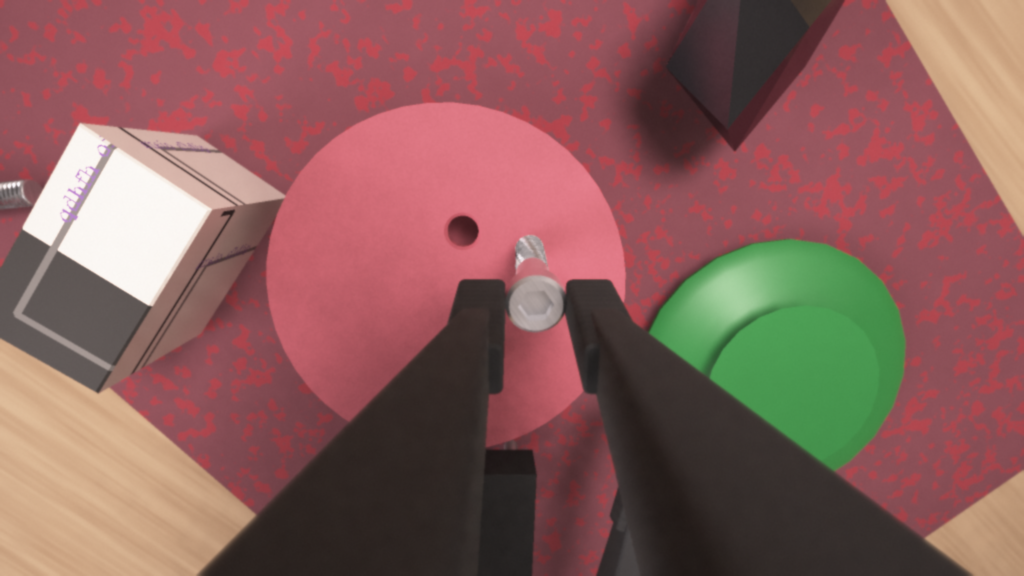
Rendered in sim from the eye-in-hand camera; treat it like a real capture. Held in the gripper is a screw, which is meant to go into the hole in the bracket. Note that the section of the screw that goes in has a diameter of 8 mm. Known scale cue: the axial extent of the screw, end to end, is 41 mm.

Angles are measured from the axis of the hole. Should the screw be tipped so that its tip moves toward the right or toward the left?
Its tip should move toward the left.

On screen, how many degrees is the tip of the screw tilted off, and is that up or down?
7°, up

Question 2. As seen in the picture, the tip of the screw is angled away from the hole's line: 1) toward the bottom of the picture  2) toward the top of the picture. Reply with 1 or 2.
2

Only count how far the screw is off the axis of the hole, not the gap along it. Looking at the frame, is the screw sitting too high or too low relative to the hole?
Too low

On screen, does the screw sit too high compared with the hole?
No

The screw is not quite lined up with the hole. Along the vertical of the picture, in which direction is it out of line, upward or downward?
Downward

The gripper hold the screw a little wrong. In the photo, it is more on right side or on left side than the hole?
Right side

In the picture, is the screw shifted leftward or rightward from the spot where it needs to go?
It's shifted rightward.
